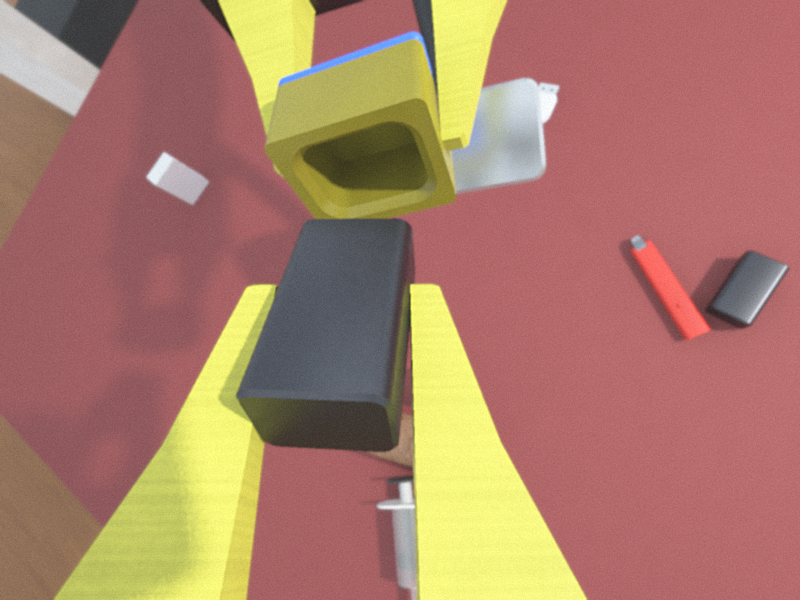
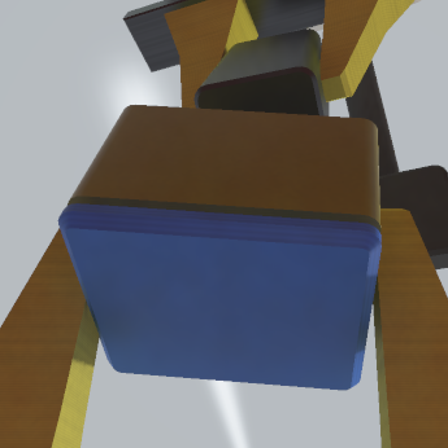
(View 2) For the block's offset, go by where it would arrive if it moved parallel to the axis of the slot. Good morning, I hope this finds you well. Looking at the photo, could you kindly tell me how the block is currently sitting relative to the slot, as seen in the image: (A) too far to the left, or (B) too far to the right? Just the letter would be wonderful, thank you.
A

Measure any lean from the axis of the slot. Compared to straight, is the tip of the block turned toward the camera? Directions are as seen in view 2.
Yes

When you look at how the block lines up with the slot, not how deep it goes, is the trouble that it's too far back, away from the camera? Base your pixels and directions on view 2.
No

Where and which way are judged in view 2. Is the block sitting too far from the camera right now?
No
